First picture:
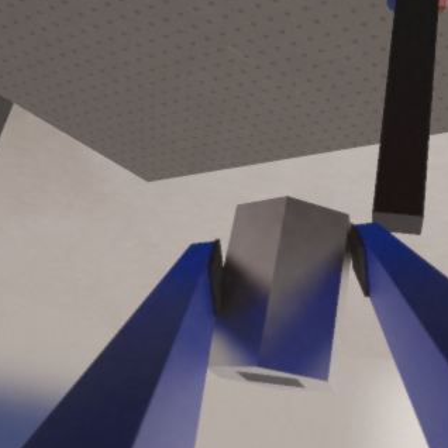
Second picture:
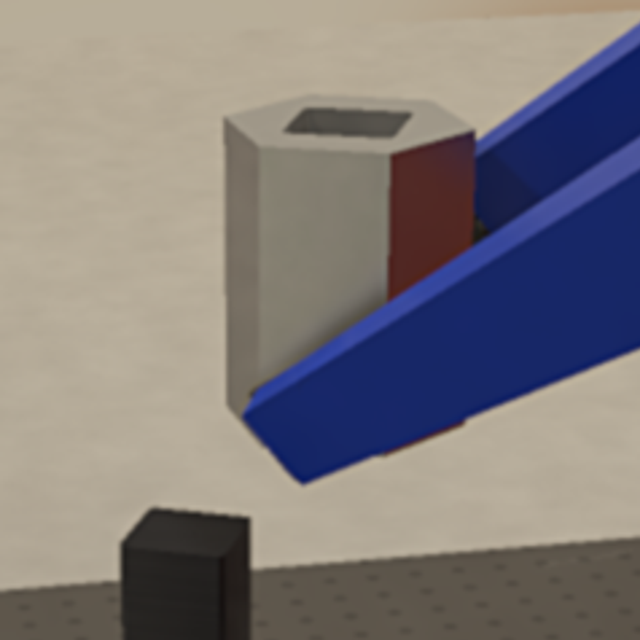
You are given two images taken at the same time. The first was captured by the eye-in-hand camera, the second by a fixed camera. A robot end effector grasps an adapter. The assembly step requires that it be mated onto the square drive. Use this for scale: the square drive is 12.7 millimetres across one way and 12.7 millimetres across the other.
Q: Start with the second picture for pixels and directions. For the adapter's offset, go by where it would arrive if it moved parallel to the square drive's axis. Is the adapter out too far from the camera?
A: Yes
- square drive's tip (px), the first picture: (397, 223)
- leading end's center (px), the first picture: (297, 221)
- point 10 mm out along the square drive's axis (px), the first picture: (393, 261)
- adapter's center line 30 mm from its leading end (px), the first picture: (275, 351)
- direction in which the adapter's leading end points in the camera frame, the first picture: [0.13, -0.89, 0.44]
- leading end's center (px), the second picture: (344, 417)
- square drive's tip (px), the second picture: (186, 531)
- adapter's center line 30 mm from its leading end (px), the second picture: (347, 172)
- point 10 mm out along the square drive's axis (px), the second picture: (184, 450)
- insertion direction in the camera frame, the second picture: [0.01, 0.89, 0.45]
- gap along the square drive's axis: 7.1 mm
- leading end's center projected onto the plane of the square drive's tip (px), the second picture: (344, 472)
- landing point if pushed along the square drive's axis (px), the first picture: (301, 193)
